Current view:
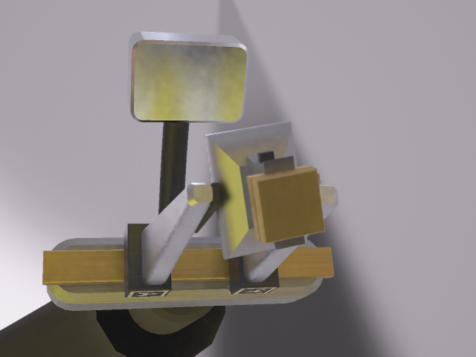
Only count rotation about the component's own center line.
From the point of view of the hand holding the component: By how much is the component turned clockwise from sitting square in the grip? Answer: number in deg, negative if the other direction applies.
11
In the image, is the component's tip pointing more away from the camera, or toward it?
Toward
